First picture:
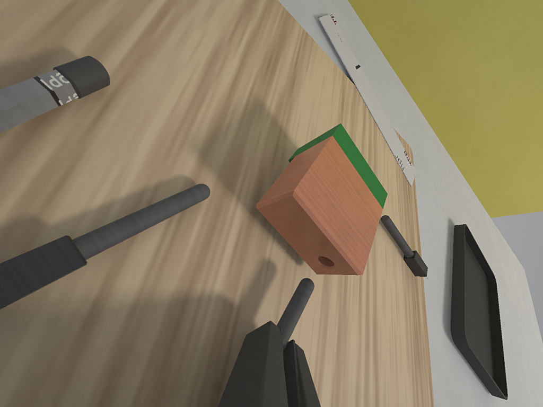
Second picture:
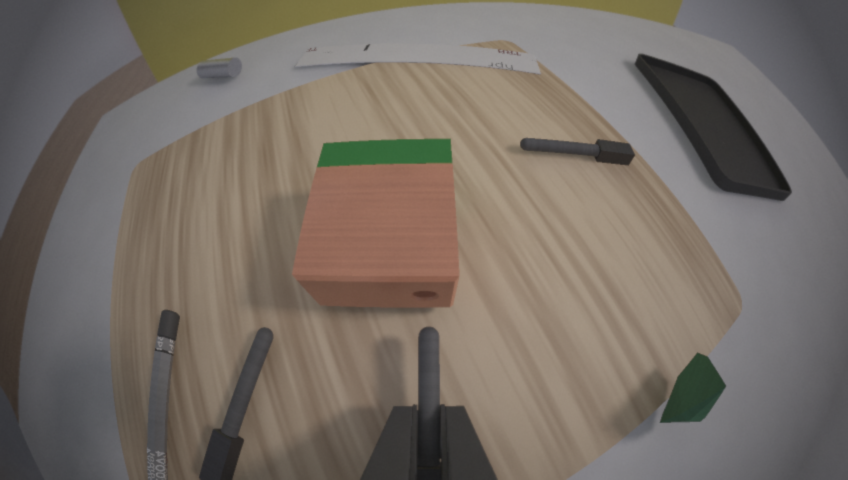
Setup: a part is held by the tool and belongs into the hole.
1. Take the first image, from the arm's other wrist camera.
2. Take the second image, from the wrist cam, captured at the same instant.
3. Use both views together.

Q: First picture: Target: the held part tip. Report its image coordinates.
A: (309, 279)
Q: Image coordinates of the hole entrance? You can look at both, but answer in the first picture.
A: (325, 262)
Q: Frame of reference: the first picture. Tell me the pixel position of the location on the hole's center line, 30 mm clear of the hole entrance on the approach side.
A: (299, 321)
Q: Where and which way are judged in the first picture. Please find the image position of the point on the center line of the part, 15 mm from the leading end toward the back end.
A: (295, 307)
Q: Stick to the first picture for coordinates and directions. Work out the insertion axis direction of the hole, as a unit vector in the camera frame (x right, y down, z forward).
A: [0.49, -0.65, 0.58]
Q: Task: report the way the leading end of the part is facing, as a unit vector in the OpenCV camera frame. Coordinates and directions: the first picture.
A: [0.53, -0.67, 0.53]
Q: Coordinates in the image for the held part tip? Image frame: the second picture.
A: (428, 326)
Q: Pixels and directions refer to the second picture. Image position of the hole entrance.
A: (424, 295)
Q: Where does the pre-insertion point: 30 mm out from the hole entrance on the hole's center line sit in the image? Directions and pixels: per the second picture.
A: (424, 386)
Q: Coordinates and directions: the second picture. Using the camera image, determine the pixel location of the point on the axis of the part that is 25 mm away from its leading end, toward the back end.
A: (428, 399)
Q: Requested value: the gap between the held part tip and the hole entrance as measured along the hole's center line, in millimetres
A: 8.9
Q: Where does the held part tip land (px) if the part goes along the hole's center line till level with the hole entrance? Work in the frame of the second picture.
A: (428, 302)
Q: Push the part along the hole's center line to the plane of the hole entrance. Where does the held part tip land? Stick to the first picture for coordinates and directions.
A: (316, 264)
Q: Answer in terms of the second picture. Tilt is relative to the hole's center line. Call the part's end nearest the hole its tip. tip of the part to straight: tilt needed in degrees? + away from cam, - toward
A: +3°
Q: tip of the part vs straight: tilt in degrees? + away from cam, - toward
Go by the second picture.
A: -3°
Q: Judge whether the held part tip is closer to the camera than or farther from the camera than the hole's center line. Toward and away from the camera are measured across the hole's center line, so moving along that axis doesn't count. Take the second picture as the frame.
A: farther
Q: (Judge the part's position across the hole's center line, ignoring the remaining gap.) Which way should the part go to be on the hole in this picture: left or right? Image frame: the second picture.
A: left
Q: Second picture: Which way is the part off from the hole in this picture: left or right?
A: right
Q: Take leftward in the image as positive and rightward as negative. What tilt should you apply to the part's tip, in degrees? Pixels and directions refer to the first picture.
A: 2°
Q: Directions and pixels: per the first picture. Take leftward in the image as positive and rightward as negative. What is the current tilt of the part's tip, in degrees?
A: -2°
